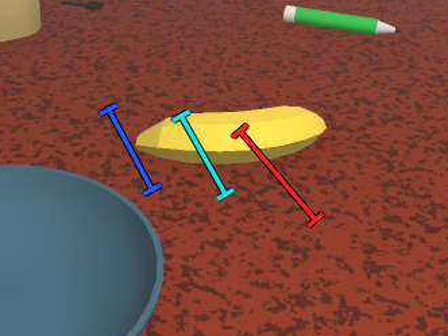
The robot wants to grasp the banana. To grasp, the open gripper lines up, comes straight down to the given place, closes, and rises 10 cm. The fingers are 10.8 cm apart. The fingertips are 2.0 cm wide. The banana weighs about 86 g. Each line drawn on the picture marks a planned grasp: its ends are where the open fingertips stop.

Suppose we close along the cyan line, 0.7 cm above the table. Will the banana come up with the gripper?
Yes
